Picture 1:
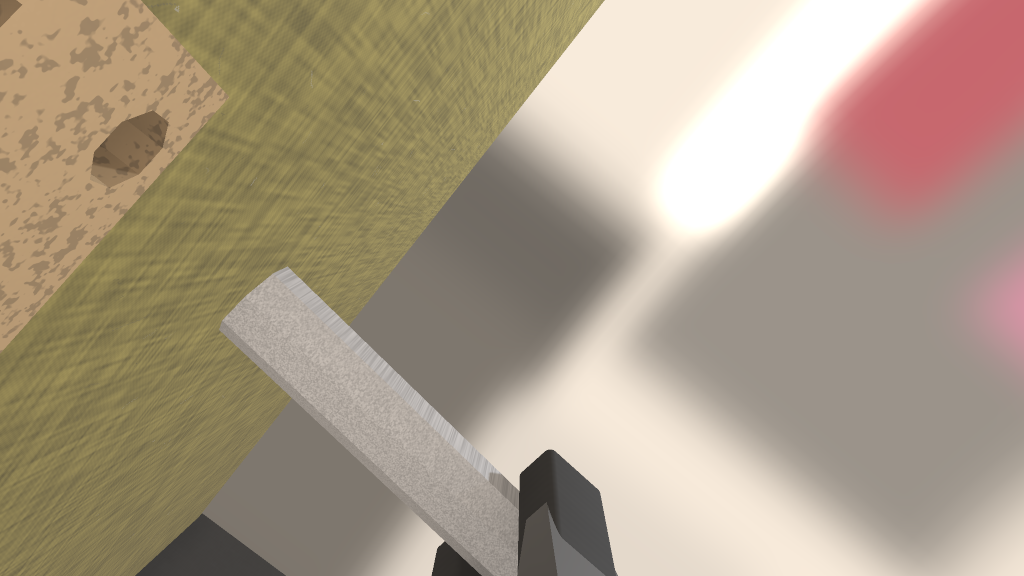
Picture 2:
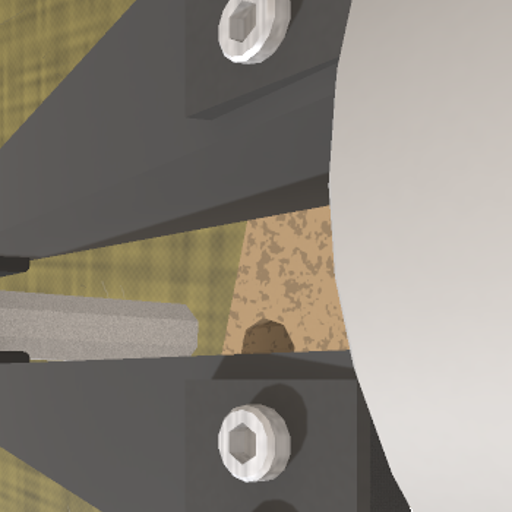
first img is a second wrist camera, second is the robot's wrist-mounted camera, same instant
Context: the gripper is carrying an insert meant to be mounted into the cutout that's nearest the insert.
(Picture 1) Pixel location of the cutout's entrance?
(130, 149)
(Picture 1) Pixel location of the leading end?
(253, 297)
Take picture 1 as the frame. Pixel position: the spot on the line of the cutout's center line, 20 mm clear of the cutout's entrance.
(241, 236)
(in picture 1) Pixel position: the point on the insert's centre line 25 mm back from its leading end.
(377, 415)
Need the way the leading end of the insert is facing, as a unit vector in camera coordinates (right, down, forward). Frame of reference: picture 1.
[-0.69, -0.71, -0.12]
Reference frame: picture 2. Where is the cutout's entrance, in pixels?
(267, 350)
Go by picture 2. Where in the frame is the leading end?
(175, 335)
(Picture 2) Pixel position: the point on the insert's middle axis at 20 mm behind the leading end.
(92, 330)
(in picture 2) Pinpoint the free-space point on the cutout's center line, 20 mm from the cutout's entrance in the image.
(196, 359)
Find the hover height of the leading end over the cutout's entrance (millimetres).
27.1 mm
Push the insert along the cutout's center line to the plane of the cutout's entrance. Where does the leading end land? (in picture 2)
(273, 324)
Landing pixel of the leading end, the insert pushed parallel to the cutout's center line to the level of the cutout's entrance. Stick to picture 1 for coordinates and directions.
(102, 180)
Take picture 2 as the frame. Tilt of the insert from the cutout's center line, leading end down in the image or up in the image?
Down
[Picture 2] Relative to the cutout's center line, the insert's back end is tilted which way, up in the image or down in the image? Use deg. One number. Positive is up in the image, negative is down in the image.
8
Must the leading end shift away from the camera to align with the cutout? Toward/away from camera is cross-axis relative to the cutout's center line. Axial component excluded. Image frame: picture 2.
Yes
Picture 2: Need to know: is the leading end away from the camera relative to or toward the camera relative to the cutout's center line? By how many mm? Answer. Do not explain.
Toward, 2.5 mm
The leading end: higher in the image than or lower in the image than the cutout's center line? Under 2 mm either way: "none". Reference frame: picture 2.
Higher
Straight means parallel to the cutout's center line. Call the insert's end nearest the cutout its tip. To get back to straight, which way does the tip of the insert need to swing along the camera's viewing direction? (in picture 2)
Away from the camera
